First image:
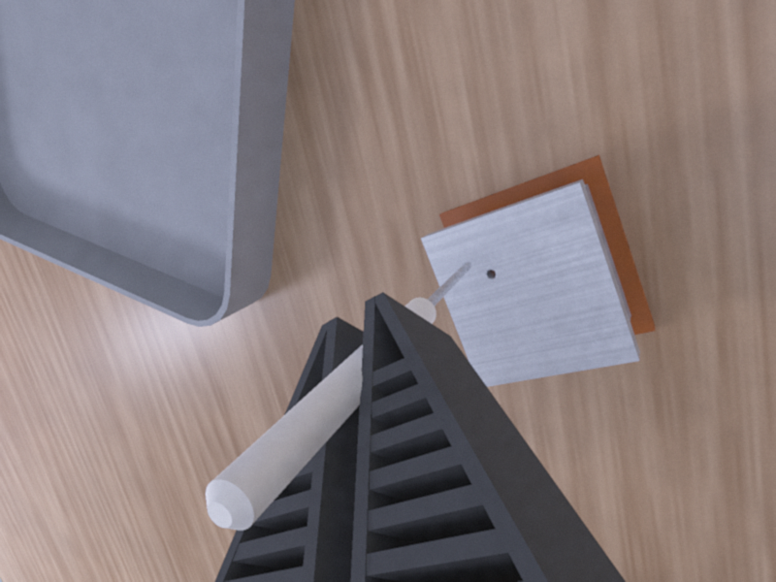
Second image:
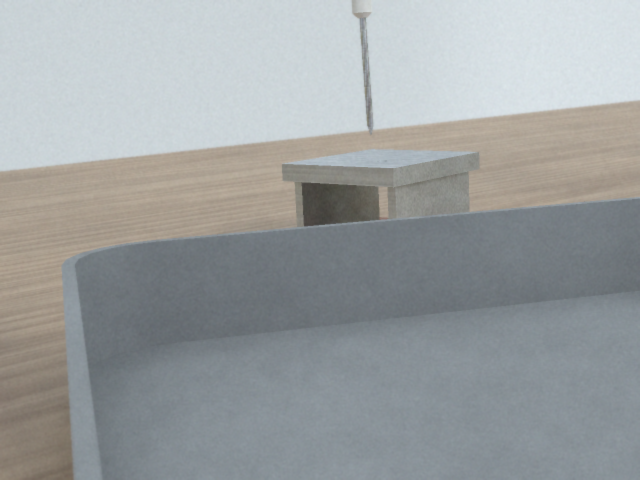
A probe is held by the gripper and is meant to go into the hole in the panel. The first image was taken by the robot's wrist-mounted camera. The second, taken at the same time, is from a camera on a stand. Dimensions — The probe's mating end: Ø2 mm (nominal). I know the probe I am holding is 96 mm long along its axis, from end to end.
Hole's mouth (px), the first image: x=491, y=274
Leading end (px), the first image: x=470, y=262
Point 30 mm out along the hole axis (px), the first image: x=455, y=314
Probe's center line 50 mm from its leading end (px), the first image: x=396, y=337
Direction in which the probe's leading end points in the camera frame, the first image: [0.40, -0.31, 0.87]
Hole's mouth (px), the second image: x=382, y=161
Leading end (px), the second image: x=371, y=135
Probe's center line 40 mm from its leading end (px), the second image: x=361, y=2
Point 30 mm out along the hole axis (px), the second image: x=378, y=64
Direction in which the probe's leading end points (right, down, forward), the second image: [0.08, 0.99, 0.15]
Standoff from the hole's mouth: 8.7 mm
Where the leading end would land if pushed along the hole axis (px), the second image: x=372, y=163
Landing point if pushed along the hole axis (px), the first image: x=480, y=253

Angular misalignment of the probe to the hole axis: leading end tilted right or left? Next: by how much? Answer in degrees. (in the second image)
Right, 2°

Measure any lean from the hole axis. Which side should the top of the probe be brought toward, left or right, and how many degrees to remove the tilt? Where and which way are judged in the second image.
Right, 2°

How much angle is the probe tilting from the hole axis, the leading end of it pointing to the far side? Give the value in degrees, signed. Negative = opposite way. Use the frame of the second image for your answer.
-1

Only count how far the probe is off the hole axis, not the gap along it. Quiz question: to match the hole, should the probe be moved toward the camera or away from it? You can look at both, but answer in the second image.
Away from it

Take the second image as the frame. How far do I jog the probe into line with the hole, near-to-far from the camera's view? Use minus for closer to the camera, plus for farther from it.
+5.5 mm
